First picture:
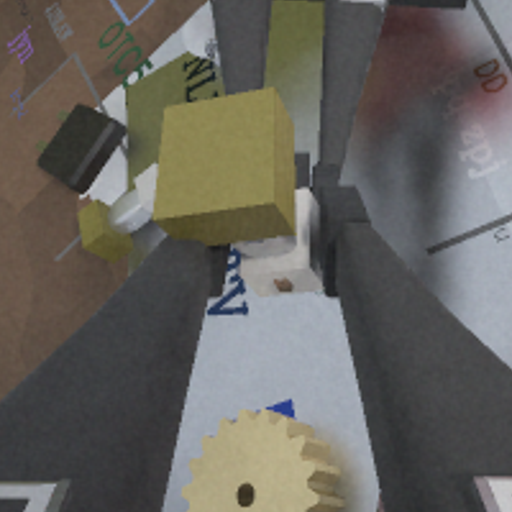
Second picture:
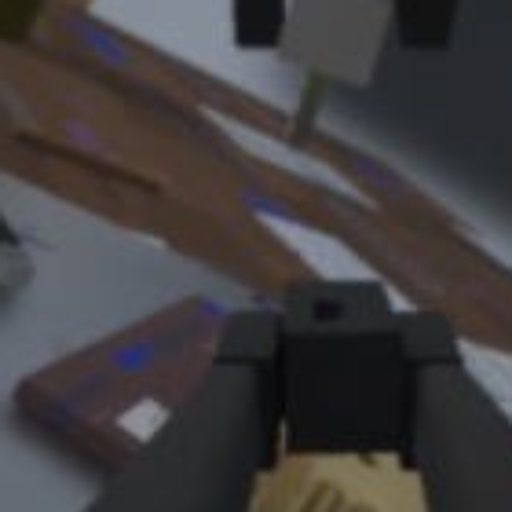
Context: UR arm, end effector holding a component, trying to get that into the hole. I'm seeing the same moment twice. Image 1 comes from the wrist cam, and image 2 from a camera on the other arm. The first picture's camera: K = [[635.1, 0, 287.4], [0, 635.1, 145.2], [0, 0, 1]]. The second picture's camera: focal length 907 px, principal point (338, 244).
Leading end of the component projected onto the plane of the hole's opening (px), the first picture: (305, 297)
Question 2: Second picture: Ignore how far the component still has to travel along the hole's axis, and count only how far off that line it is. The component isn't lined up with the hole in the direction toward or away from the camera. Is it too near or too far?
Too far
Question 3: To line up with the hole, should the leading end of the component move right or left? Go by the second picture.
Right
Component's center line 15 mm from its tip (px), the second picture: (320, 65)
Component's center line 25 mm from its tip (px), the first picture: (278, 235)
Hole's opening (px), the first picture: (289, 177)
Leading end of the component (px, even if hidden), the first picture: (307, 275)
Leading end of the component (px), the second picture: (294, 150)
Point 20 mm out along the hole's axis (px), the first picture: (291, 140)
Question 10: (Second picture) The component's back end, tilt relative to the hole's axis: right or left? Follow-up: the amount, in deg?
17° right
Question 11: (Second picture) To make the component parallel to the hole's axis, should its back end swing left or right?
Left
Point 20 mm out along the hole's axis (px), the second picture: (328, 163)
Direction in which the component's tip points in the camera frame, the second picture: [-0.30, 0.93, 0.21]
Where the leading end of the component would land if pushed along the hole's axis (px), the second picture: (295, 243)
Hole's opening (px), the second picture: (328, 309)
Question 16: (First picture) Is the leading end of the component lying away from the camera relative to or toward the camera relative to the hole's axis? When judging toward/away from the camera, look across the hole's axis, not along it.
Toward
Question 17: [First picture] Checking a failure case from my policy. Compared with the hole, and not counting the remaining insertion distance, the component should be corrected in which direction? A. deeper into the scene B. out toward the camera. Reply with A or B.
A
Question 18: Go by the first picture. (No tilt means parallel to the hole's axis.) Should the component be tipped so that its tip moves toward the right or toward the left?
Its tip should move toward the left.
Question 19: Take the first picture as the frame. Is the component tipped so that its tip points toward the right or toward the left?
Its tip points toward the right.
